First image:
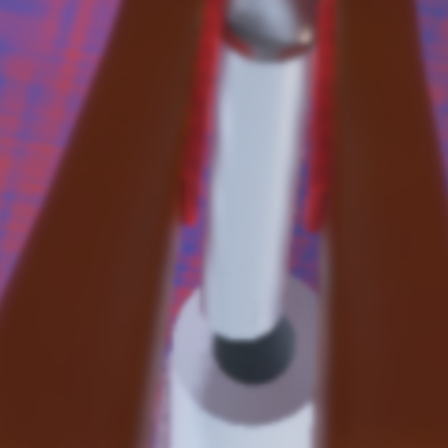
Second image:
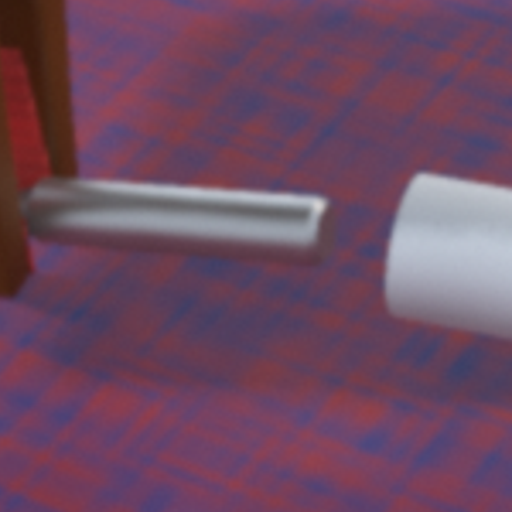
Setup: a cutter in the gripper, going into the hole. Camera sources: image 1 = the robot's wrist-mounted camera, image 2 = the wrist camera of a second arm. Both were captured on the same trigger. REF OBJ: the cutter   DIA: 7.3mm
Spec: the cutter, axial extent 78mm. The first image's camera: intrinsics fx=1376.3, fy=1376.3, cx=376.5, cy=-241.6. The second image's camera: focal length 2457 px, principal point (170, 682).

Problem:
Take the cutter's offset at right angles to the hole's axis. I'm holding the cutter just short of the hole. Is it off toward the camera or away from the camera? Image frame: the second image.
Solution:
It's off toward the camera.
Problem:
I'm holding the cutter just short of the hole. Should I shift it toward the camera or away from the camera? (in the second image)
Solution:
I should shift it away from the camera.
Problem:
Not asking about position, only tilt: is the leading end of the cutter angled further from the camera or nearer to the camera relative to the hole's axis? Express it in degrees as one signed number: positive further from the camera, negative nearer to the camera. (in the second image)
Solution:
-5.4
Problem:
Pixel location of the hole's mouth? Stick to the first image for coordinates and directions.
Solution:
(254, 343)
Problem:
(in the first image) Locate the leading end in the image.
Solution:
(240, 306)
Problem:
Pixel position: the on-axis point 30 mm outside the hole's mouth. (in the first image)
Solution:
(272, 167)
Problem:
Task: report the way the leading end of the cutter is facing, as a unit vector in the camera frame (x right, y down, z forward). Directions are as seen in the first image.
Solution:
[-0.12, 0.83, 0.55]
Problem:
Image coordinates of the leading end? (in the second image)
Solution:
(326, 232)
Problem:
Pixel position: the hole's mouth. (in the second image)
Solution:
(408, 245)
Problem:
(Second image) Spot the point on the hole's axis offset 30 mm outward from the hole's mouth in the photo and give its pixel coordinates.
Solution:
(149, 196)
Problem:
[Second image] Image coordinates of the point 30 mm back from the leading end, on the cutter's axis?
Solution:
(78, 213)
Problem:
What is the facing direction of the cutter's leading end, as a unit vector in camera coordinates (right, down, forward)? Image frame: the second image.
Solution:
[0.90, 0.15, -0.41]
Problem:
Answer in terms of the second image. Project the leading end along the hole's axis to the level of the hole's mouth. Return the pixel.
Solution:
(404, 247)
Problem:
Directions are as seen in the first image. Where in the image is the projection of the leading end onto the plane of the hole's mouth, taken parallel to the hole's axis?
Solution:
(236, 351)
